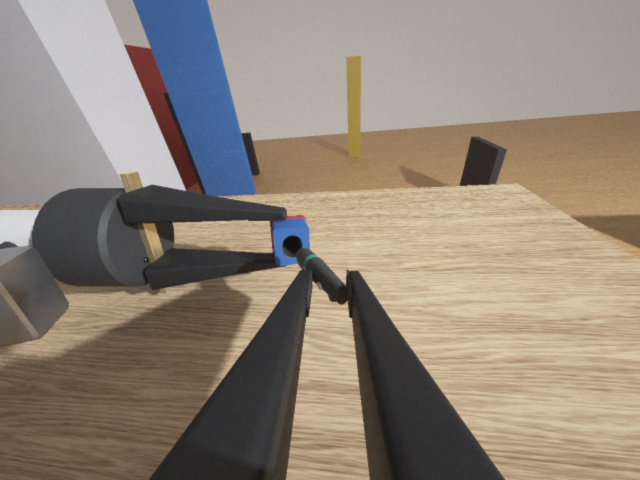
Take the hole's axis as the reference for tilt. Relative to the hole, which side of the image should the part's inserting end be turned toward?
Right
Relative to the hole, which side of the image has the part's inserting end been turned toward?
Left
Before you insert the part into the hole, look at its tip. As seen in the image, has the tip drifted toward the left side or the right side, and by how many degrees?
The left side, 18.1 degrees
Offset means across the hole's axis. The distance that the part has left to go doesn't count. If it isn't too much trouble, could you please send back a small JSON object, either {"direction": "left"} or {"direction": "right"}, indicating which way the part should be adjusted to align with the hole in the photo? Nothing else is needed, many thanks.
{"direction": "left"}
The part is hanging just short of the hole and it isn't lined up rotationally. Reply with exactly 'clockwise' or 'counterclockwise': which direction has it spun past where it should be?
counterclockwise
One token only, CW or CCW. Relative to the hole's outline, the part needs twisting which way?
CW
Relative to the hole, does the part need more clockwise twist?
Yes.
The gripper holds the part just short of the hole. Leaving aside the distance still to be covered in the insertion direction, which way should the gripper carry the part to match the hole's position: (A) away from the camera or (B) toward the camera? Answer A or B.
A
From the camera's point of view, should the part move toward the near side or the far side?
Toward the far side.
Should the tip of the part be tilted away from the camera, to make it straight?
Yes
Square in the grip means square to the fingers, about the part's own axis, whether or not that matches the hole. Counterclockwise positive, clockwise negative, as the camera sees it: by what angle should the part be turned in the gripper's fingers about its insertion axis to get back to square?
-13.5°
